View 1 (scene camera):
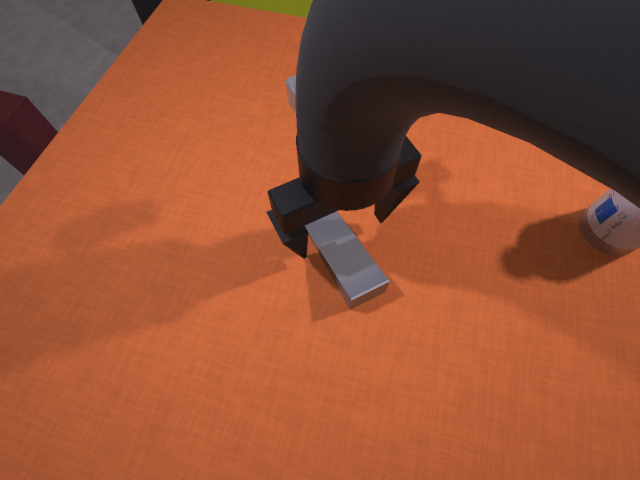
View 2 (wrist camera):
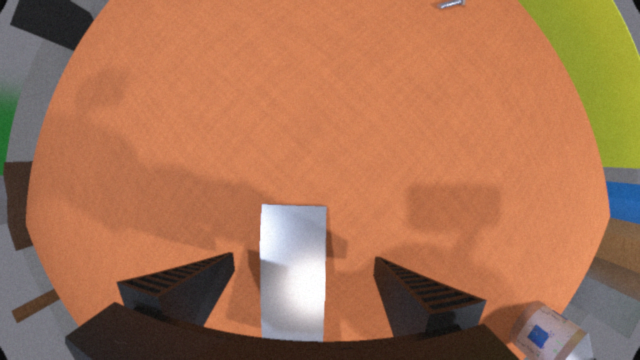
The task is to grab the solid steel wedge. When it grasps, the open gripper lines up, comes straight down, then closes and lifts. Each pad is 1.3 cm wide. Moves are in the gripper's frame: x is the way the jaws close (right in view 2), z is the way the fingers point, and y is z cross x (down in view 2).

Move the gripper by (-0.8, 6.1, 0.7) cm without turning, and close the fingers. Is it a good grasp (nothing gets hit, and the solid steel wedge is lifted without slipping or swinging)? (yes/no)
yes

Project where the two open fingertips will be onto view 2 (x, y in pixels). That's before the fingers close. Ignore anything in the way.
(238, 326) and (352, 333)

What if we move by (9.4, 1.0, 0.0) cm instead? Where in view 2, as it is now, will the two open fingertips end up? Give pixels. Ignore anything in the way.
(384, 279) and (488, 264)
